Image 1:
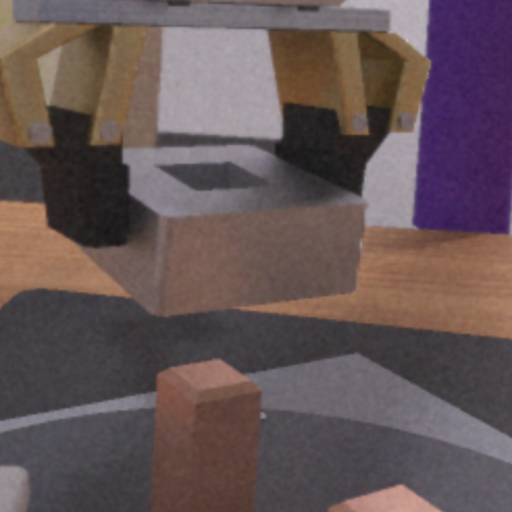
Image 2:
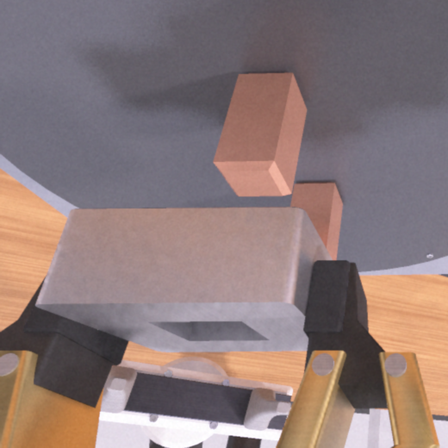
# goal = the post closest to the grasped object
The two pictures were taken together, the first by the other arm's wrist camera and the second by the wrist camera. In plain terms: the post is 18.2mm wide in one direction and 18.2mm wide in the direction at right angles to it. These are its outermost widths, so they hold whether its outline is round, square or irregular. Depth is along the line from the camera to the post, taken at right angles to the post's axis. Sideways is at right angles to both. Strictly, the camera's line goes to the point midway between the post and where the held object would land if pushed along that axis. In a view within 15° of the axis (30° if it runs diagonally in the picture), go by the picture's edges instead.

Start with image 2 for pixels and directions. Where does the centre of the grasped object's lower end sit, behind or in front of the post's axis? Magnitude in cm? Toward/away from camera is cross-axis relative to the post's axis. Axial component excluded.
In front, 0.61 cm
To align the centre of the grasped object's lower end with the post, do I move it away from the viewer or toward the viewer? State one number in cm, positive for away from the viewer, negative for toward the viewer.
0.61
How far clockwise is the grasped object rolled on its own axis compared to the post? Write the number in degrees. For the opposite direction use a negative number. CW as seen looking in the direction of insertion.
2
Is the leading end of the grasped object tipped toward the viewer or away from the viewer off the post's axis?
Toward
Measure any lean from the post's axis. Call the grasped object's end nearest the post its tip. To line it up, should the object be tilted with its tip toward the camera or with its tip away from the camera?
Tilt it 4° with its tip away from the camera.
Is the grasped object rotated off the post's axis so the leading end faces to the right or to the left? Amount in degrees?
Left, 2 deg
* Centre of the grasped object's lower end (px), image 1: (205, 262)
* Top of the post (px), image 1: (209, 374)
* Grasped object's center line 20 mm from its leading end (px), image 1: (213, 182)
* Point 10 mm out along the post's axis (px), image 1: (212, 334)
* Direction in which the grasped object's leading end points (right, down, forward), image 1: [-0.10, 0.98, 0.18]
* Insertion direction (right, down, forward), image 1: [-0.06, 0.99, 0.12]
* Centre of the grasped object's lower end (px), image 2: (229, 250)
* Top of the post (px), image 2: (253, 184)
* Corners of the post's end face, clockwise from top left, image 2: (220, 171), (268, 170), (282, 195), (238, 196)
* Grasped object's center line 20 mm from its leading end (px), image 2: (214, 324)
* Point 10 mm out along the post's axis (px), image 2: (246, 211)
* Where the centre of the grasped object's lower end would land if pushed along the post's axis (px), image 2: (248, 172)
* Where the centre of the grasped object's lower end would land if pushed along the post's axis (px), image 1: (199, 363)
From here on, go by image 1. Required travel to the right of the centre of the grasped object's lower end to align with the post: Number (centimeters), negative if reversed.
0.26
